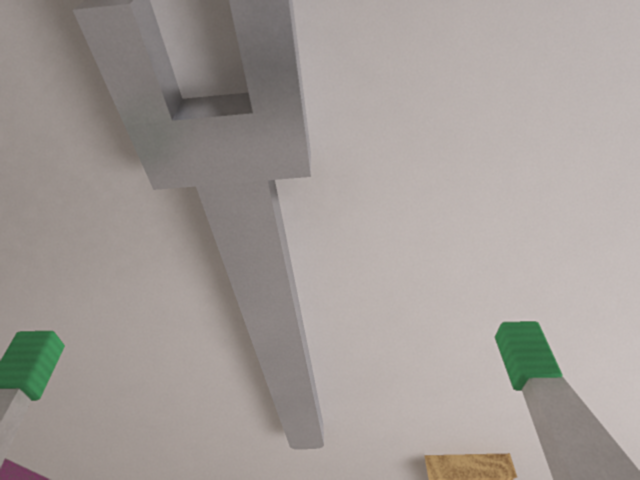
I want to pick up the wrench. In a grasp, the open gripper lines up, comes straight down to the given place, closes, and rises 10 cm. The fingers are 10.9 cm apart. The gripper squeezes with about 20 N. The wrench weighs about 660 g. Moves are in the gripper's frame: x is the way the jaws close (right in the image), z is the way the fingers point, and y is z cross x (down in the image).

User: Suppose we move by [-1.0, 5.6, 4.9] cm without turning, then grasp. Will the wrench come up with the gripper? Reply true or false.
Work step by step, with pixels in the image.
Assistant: Open fingertips: [142, 311] and [399, 306]
Their height above the table: 0.8 cm
Way in: clear.
The fingers overlap it by 0.5 cm from their tips.
Width at the pads: 2.1 cm
Once gripped, the pads press on it about 5° from head-on.
Weight: about 660 g
Center of mass: [271, 305], 0.1 cm horizontally from the middle of where it's gripped
The pads can hold that.
Answer: true

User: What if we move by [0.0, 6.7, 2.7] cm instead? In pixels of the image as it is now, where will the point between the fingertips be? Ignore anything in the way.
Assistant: [295, 371]

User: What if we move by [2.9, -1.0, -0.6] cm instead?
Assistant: [404, 330]

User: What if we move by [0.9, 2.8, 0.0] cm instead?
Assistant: [317, 386]

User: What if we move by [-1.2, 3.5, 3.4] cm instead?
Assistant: [257, 308]
